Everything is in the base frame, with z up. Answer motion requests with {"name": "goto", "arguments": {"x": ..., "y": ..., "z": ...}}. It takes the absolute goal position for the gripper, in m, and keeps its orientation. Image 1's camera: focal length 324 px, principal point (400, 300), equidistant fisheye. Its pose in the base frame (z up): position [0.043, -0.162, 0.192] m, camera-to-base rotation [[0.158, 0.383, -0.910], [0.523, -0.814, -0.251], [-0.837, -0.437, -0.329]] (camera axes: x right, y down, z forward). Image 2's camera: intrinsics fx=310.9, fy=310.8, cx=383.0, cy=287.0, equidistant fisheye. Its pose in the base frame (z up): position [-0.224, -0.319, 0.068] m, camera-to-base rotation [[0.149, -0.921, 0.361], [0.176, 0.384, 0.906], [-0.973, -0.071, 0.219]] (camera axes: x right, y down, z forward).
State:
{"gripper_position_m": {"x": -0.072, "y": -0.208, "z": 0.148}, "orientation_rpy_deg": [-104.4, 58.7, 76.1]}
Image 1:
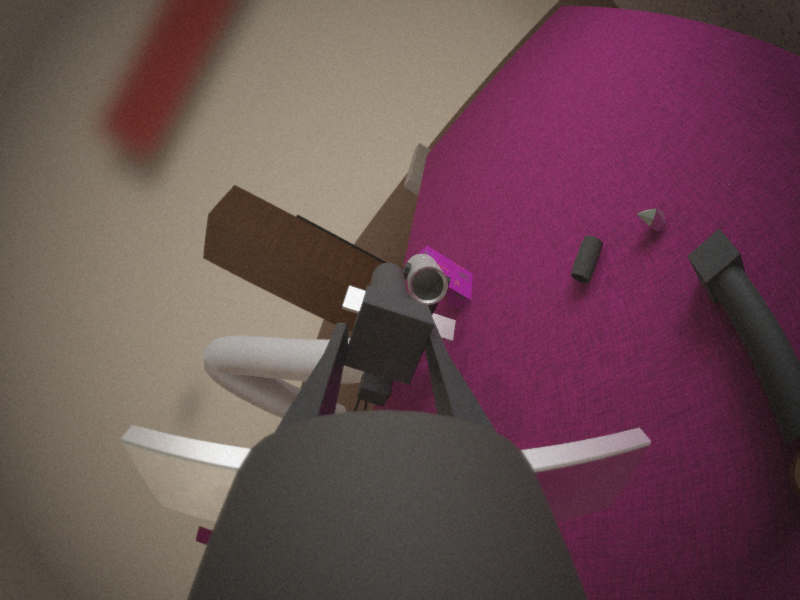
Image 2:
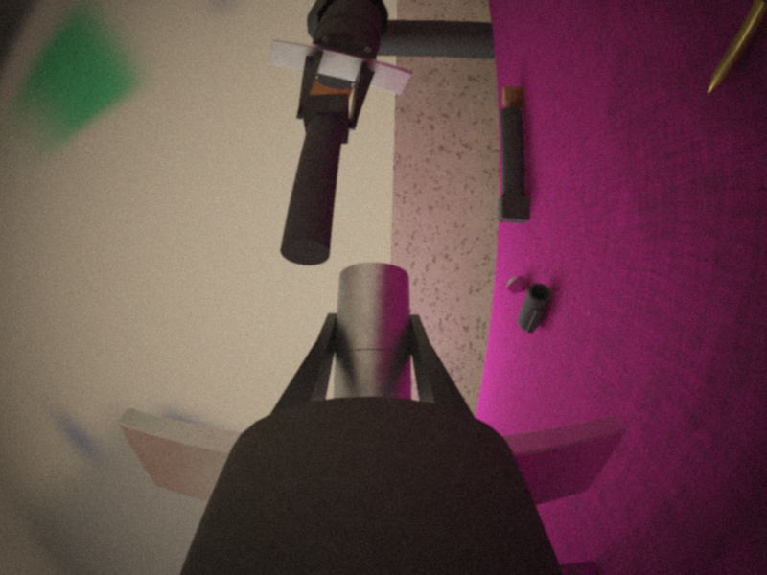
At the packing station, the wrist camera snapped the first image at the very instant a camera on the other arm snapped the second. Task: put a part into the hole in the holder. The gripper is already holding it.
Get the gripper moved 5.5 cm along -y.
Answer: {"name": "goto", "arguments": {"x": -0.072, "y": -0.263, "z": 0.148}}
